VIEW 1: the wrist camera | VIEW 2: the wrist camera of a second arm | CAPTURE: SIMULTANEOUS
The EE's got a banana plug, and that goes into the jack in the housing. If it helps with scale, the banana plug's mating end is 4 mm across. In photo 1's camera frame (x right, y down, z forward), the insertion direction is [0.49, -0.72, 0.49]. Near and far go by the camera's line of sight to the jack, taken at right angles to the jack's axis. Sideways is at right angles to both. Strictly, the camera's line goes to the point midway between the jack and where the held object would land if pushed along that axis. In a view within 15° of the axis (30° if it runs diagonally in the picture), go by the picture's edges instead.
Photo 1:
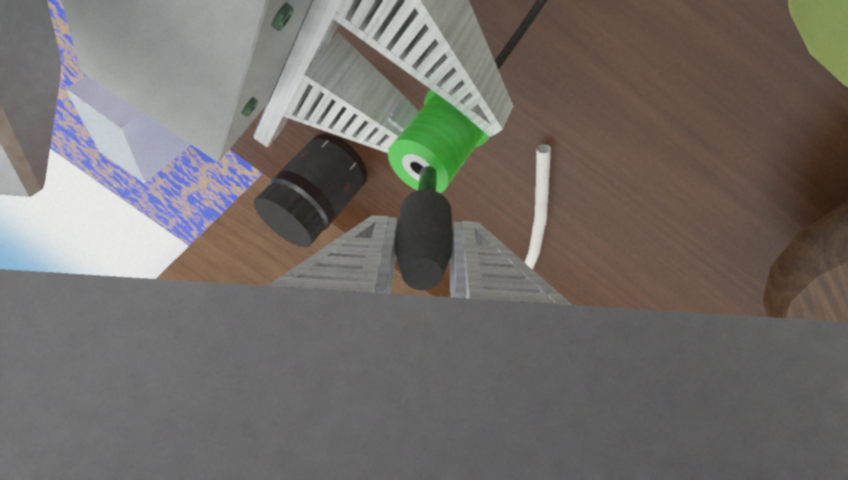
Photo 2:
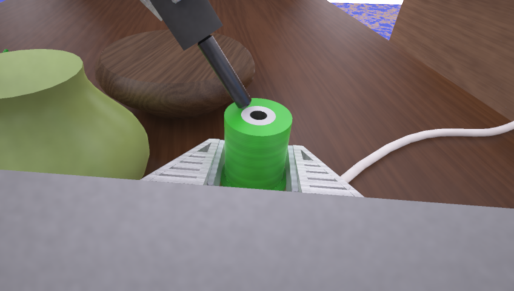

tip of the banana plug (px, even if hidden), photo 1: (428, 172)
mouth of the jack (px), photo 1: (417, 168)
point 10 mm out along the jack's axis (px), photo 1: (395, 196)
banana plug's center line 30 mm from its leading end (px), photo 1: (423, 246)
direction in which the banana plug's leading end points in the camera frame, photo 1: [0.03, -0.55, 0.83]
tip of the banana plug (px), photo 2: (246, 105)
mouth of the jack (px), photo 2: (258, 115)
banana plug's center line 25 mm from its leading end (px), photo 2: (183, 7)
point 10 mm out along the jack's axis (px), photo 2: (261, 77)
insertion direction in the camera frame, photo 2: [-0.07, 0.77, 0.63]
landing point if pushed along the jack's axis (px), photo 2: (245, 109)
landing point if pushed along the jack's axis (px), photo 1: (430, 169)
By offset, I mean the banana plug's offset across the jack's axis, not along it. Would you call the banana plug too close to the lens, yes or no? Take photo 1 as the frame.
Yes
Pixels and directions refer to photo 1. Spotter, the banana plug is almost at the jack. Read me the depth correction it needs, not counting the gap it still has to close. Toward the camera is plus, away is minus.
-3 mm
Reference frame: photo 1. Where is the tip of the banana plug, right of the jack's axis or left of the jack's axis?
right
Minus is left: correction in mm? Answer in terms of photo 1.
-3 mm
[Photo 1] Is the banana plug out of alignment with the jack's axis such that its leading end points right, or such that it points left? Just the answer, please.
left
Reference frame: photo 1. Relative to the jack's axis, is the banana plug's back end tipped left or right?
right
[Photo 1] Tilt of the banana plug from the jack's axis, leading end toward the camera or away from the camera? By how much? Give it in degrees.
away, 33.0 degrees
